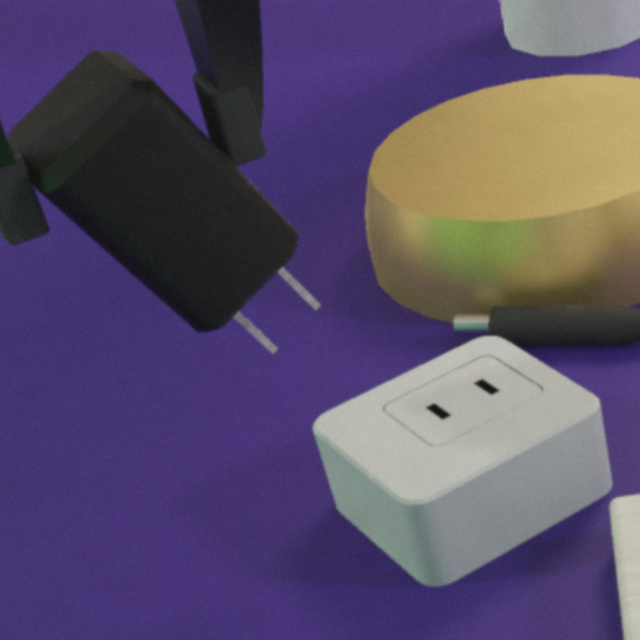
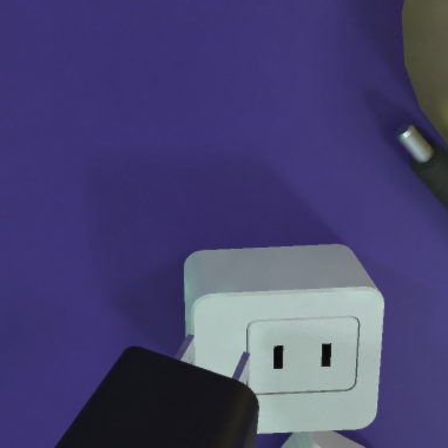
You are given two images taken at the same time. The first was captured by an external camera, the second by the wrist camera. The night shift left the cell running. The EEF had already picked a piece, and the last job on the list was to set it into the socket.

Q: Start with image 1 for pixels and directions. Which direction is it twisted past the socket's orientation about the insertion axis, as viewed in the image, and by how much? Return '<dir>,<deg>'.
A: clockwise,4

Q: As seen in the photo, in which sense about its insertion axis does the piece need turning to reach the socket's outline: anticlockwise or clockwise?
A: anticlockwise

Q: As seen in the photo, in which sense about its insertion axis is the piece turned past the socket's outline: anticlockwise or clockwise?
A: clockwise

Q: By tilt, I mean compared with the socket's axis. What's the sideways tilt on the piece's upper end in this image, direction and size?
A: Left, 24°

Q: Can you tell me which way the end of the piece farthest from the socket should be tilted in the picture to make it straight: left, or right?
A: Right

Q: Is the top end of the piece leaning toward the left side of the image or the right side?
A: Left side

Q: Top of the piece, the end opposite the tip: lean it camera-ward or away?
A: Away

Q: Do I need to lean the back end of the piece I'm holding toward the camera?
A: No.

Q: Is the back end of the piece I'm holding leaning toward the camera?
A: Yes.

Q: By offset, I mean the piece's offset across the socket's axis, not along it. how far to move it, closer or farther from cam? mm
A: closer, 9 mm

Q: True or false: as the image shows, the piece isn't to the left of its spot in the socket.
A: False
